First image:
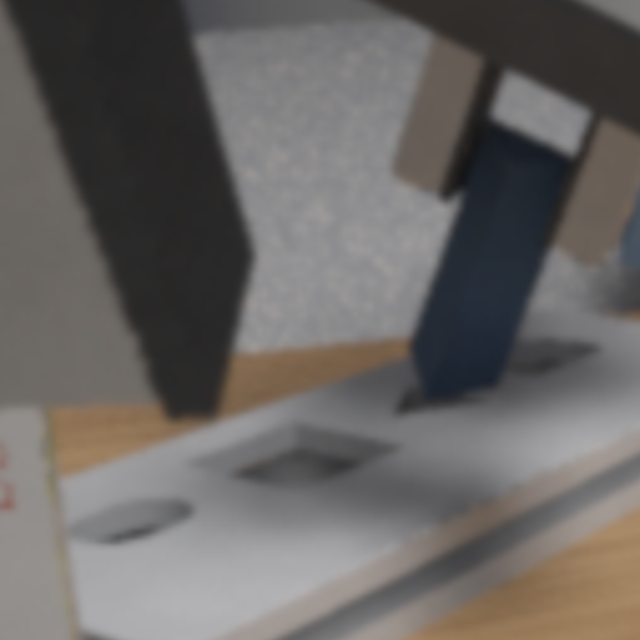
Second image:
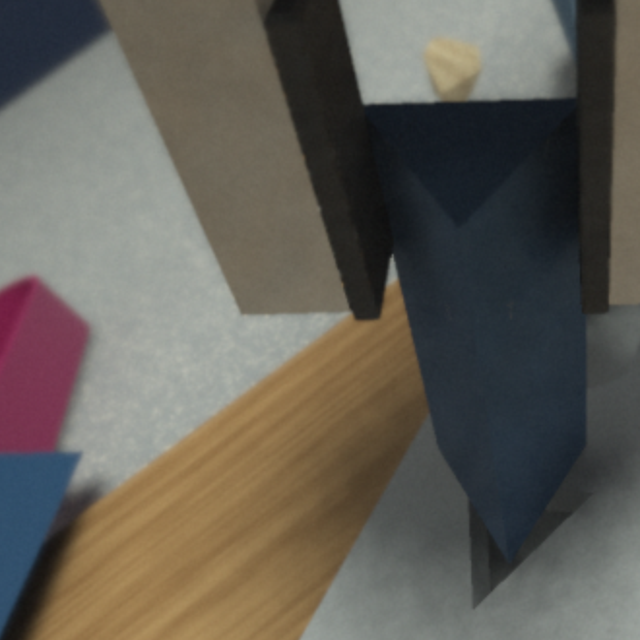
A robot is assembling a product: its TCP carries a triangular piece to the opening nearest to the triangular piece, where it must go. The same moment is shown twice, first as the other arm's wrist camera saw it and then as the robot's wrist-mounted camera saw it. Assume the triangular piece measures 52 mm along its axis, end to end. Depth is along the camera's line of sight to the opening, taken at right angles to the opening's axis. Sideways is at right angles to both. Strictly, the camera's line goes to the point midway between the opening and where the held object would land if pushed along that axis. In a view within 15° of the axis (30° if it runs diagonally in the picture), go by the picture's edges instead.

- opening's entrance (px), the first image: (430, 401)
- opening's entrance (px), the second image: (510, 526)
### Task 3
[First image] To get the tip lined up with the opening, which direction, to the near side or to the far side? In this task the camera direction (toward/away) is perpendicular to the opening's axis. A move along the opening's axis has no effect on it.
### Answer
near side
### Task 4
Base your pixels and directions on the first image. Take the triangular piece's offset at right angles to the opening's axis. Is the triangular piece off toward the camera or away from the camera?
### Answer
away from the camera
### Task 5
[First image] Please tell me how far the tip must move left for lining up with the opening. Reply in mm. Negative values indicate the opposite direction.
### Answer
2.8
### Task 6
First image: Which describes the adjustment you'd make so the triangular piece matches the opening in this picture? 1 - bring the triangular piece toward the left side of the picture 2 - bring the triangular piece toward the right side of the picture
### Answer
1
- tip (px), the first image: (443, 378)
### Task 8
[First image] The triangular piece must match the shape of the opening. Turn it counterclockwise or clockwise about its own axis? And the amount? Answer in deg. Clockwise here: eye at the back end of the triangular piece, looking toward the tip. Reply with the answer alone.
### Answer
clockwise, 22°
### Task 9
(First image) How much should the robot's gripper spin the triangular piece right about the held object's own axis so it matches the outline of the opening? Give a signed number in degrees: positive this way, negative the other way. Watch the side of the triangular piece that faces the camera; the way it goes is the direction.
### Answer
-22
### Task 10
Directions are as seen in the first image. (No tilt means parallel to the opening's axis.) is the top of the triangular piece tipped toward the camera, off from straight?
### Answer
yes
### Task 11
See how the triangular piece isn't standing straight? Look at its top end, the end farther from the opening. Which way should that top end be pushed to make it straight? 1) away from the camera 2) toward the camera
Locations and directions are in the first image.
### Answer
1
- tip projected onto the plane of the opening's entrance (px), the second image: (523, 498)
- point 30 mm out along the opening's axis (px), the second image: (381, 371)
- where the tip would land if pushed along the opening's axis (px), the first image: (444, 395)
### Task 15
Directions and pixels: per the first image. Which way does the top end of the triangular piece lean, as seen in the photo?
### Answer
Right
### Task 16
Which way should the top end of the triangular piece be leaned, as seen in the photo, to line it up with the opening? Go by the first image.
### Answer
Left
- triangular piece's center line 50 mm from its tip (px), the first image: (525, 155)
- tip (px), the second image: (511, 483)
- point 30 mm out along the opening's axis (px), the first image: (421, 250)
